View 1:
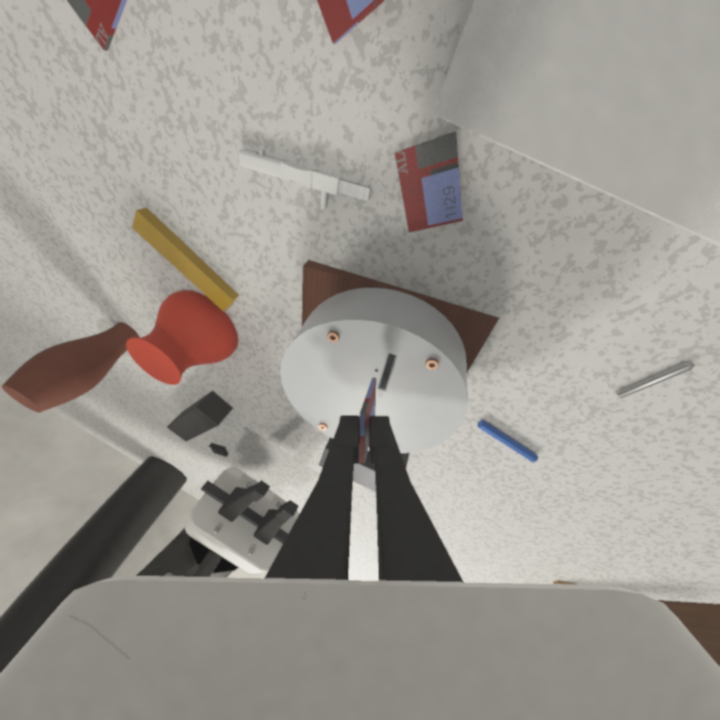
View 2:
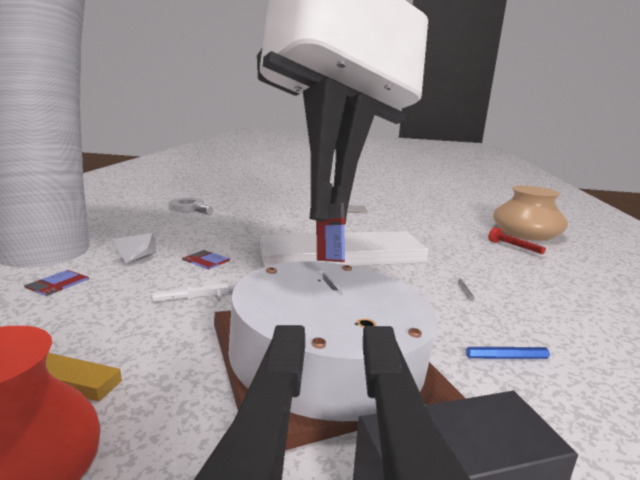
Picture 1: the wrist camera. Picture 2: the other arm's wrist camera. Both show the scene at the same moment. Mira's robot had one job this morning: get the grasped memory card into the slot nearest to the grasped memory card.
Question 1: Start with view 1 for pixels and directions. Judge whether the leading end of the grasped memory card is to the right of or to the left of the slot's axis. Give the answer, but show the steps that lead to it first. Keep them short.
Leading end at [373, 399], slot at [386, 373]
Gap along the axis ≈ 14.4 mm
Pushed straight in, it lands at [379, 379]
Its miss has a component of 5.9 px to the left
Scale that way ≈ 1.91 px/mm
Offset = 5.9 / 1.91 = 3.1 mm
Final answer: Left

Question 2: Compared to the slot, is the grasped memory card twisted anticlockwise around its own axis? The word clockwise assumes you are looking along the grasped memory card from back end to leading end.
Yes

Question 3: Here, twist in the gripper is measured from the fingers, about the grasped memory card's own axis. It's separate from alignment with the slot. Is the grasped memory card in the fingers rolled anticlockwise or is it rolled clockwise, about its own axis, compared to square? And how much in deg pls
0°

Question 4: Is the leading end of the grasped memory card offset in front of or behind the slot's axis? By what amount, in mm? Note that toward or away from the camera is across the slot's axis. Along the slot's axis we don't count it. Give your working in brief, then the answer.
View 1: leading end at [373, 399], slot at [386, 373]
View 2: leading end at [330, 261], slot at [328, 280]
Let g be the gap along the axis, d the offset away from view 1's camera, and s the offset to the right in view 1
s ≈ -3.1 mm
In view 1 it looks 14.1 mm out along the axis: 0.7 g + 0.72 d + 0.01 s = 14.1
In view 2 it looks 10.6 mm out along the axis: 0.92 g - 0.35 d + 0.18 s = 10.6
Solving: g = 14.3 mm, d = 5.7 mm
Final answer: 5.7 mm behind

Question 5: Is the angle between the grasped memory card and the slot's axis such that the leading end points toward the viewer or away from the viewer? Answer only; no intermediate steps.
Away

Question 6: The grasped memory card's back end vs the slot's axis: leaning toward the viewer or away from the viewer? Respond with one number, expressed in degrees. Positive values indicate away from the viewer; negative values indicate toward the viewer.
-19
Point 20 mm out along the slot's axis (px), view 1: [379, 402]
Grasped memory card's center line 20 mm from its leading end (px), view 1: [367, 421]
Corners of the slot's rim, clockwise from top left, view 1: [388, 353], [396, 356], [385, 390], [378, 388]
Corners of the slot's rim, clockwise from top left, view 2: [317, 271], [323, 271], [339, 289], [333, 290]
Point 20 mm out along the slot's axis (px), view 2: [332, 248]
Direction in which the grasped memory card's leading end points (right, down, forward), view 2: [0.02, 1.00, 0.02]
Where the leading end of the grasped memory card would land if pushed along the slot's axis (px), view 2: [327, 284]

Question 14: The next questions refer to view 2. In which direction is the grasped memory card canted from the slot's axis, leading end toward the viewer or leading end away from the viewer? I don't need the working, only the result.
Toward
